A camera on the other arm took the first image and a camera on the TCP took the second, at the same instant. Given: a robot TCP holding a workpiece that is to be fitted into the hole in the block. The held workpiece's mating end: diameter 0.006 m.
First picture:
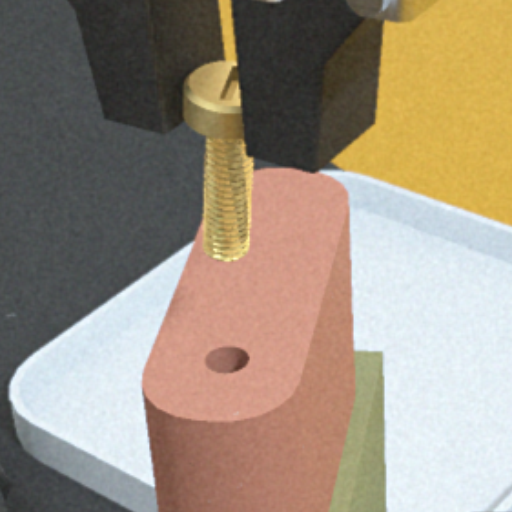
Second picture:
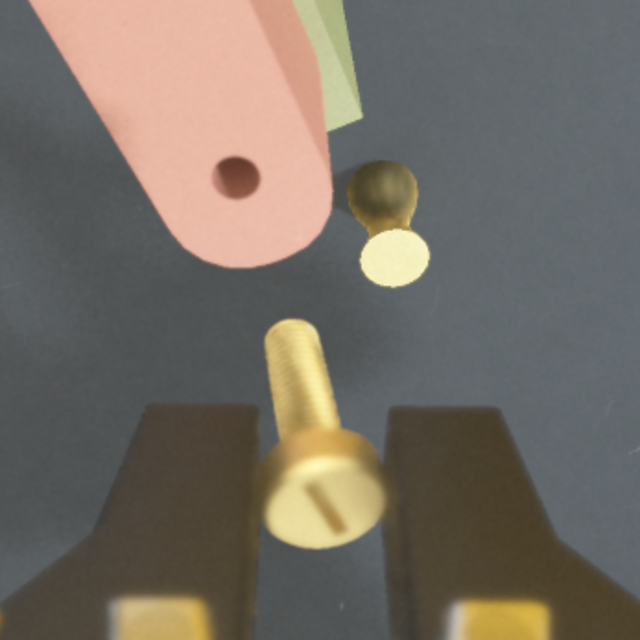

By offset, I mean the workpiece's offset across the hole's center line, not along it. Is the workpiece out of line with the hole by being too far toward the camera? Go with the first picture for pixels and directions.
Yes

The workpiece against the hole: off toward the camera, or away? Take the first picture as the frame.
toward the camera

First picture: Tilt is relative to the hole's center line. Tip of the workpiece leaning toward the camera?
No

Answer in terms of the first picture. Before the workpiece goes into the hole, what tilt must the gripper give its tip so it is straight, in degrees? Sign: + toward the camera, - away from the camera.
+4°

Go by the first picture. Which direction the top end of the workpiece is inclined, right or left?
It is inclined to the right.

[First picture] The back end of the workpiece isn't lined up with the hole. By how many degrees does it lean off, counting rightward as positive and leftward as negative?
+6°

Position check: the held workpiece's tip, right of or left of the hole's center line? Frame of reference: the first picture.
Right

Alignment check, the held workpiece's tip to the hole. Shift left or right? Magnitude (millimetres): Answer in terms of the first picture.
1.2 mm left
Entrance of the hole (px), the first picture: (227, 359)
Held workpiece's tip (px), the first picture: (225, 248)
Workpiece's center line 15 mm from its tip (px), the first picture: (229, 148)
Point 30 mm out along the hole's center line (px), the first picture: (209, 174)
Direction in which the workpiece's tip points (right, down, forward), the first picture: [-0.03, 0.76, 0.65]
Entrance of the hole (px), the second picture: (236, 178)
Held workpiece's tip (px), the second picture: (291, 339)
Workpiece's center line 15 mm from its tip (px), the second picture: (311, 436)
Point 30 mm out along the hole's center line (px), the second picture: (224, 323)
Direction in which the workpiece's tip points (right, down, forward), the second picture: [-0.14, -0.59, 0.80]
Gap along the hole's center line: 24.5 mm
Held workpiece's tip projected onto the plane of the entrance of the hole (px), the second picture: (288, 222)
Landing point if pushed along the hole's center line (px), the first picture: (239, 400)

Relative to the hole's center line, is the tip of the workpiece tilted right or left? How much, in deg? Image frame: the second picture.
7° left

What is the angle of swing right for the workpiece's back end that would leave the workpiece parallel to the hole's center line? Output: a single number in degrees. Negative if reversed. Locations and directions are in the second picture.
-7
